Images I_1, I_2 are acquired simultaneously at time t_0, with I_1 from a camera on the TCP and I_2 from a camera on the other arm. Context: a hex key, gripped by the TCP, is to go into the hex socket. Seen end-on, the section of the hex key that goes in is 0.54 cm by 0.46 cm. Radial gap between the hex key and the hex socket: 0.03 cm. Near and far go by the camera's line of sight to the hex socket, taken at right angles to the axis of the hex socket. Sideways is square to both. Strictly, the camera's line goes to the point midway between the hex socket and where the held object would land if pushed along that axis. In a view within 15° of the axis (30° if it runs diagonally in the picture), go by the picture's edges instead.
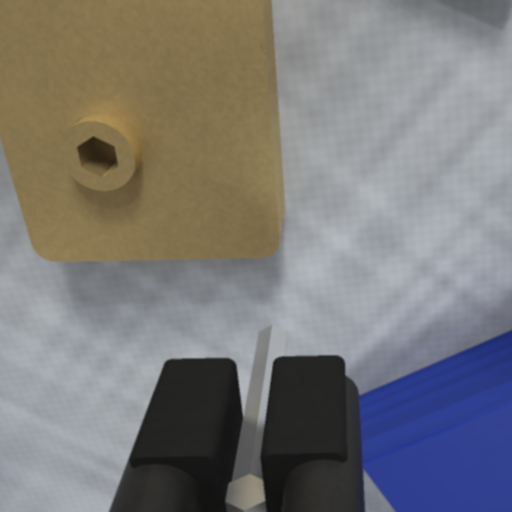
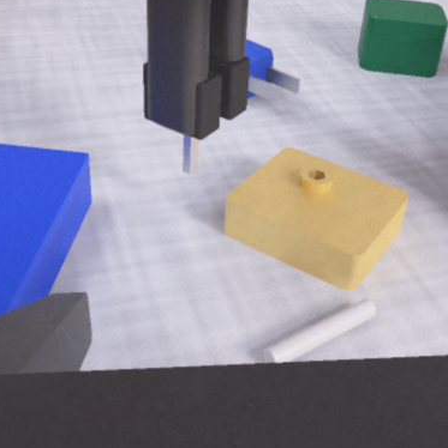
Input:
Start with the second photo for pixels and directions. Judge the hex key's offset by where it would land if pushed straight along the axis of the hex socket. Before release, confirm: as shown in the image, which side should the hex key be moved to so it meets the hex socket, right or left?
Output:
Right
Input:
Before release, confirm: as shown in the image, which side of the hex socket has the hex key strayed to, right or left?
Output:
Left
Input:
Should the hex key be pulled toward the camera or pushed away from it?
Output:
pushed
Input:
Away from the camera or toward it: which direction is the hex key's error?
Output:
Toward the camera.
